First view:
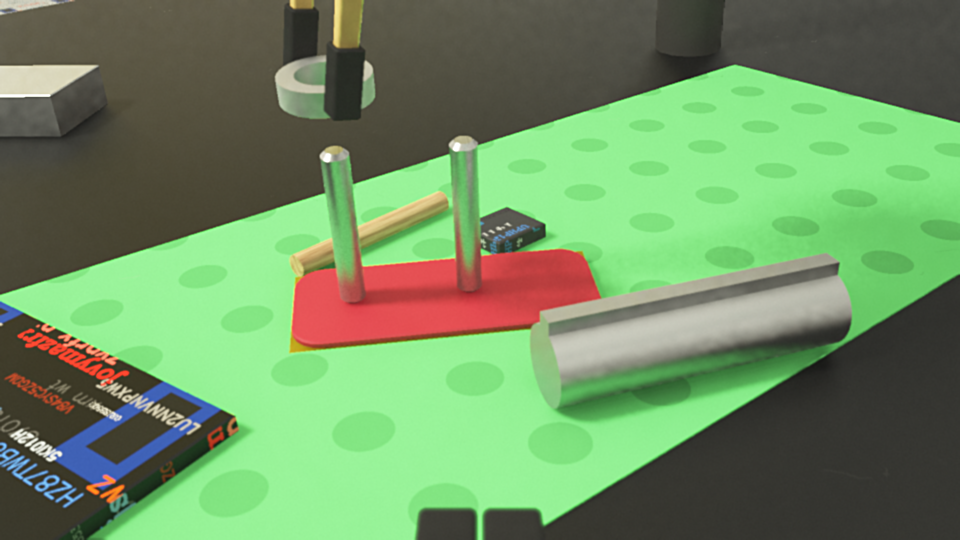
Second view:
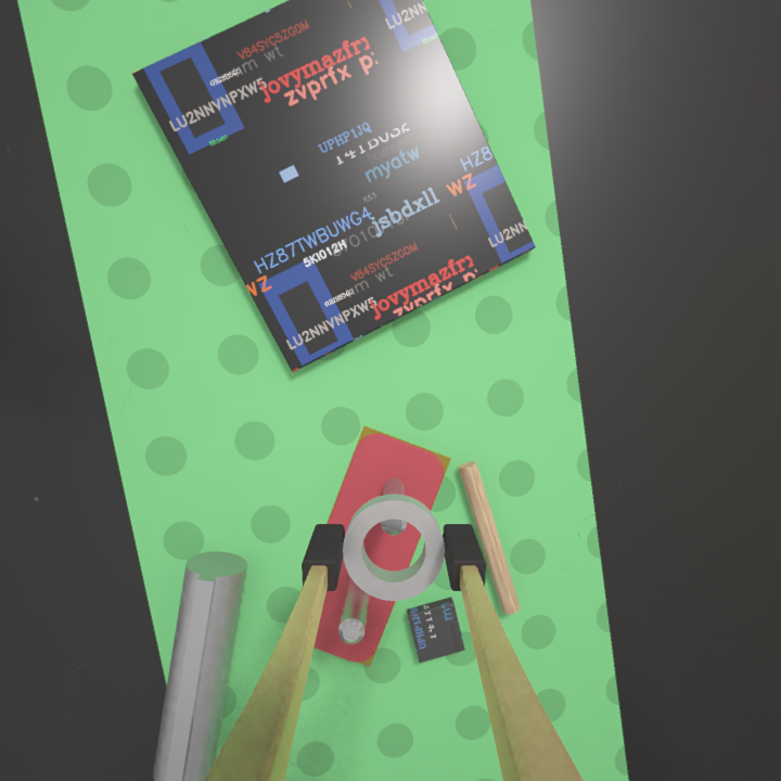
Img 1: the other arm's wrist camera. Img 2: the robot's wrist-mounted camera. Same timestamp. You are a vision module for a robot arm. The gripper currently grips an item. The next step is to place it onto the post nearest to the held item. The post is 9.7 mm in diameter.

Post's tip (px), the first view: (333, 150)
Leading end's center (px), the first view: (327, 98)
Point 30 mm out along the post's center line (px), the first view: (322, 65)
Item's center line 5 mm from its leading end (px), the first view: (325, 83)
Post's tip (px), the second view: (393, 523)
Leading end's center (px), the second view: (393, 541)
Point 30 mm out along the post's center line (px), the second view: (393, 553)
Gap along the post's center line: 18.7 mm
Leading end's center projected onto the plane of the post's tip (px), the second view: (393, 524)
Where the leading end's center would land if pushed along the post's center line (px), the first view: (334, 150)
